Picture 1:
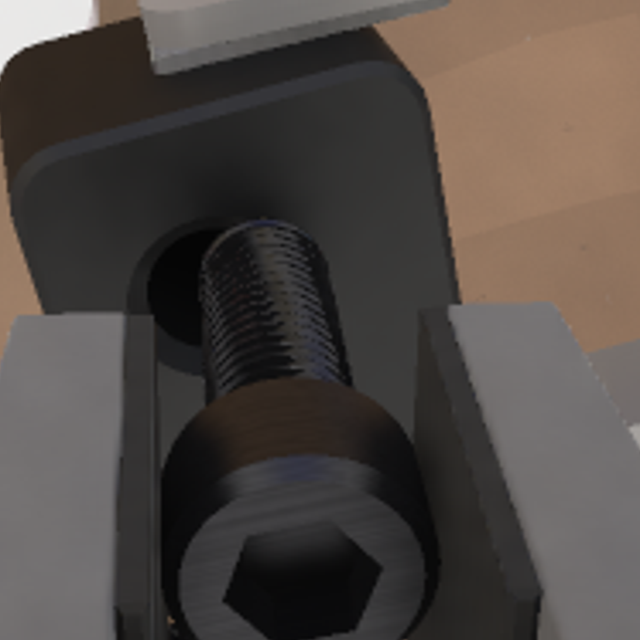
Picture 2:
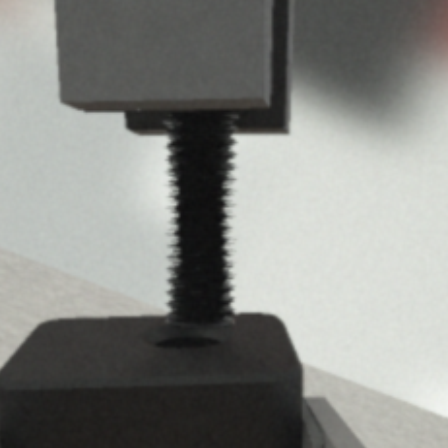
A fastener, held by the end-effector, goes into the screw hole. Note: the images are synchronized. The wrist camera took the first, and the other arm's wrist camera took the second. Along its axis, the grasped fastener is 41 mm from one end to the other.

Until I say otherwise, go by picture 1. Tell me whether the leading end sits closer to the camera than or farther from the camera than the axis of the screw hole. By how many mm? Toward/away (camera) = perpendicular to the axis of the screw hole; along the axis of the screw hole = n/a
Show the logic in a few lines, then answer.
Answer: Picture 1: leading end at [264, 275], screw hole at [216, 298]
Picture 2: leading end at [200, 324], screw hole at [187, 334]
Let g be the gap along the axis, d the offset away from picture 1's camera, and s the offset to the right in picture 1
s ≈ 4.1 mm
In picture 1 it looks -0.4 mm out along the axis: 0.46 g + 0.89 d - 0.03 s = -0.4
In picture 2 it looks 1.4 mm out along the axis: 0.96 g - 0.02 d - 0.27 s = 1.4
Solving: g = 2.6 mm, d = -1.6 mm
Final answer: 1.6 mm closer
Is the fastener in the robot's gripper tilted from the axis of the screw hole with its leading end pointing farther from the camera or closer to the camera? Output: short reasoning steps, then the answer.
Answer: If it were straight, the fastener would be seen about 27° from end-on
It's seen about 25° from end-on
Its back end leans 27 - 25 = 2° closer to the camera, so its leading end points farther from the camera
Final answer: Farther
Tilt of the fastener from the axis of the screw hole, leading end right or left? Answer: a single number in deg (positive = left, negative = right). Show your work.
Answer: Leading end at [264, 275]
30 mm back along its center line: [289, 483]
If it were straight, that would be at [352, 483]
The difference has a component of 58.6 px left
At about 16.58 px/mm, that's 58.6 / 16.58 = 3.5 mm
Its back end leans asin(3.5 / 30) = 7° that way, so its leading end points right
Final answer: -7
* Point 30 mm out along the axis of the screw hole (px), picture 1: [290, 505]
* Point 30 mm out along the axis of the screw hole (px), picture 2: [177, 115]
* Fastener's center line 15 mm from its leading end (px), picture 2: [200, 214]
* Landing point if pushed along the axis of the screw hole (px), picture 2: [201, 341]
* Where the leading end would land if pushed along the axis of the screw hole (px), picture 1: [258, 262]
